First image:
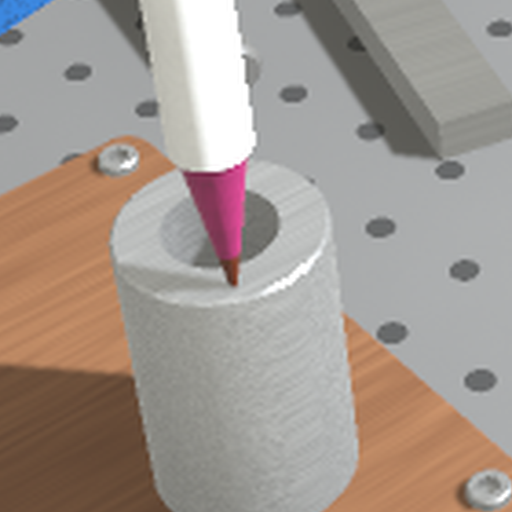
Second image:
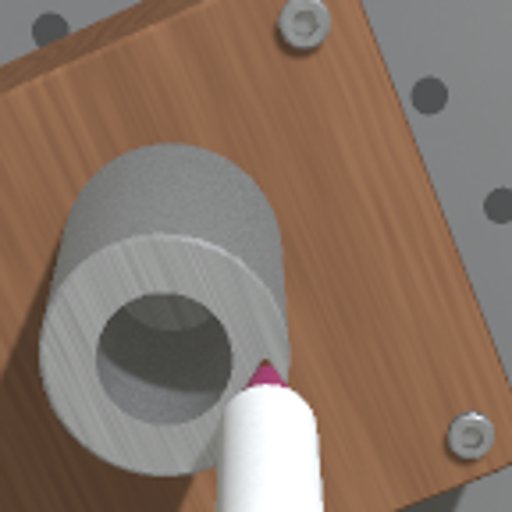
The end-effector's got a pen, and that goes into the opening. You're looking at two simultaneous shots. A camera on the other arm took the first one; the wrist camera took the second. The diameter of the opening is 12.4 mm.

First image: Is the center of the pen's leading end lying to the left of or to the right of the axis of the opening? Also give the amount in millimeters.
0.5 mm right

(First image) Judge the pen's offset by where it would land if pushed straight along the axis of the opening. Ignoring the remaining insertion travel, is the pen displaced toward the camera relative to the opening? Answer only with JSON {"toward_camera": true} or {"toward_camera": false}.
{"toward_camera": true}

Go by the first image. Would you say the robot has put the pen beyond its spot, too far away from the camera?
No
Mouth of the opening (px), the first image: (219, 227)
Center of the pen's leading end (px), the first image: (233, 284)
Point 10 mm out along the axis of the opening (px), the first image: (207, 152)
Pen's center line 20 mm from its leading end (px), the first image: (208, 129)
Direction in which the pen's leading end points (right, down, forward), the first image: [0.03, 0.78, 0.63]
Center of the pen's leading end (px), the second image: (265, 363)
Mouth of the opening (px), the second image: (164, 359)
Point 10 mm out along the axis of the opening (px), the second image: (161, 396)
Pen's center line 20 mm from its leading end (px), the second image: (267, 440)
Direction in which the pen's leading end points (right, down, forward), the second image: [0.00, -0.50, 0.86]
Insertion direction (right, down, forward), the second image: [-0.01, -0.50, 0.87]
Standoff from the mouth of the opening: 0.2 mm
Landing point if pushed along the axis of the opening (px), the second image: (265, 362)
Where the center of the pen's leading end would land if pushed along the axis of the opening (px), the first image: (233, 285)
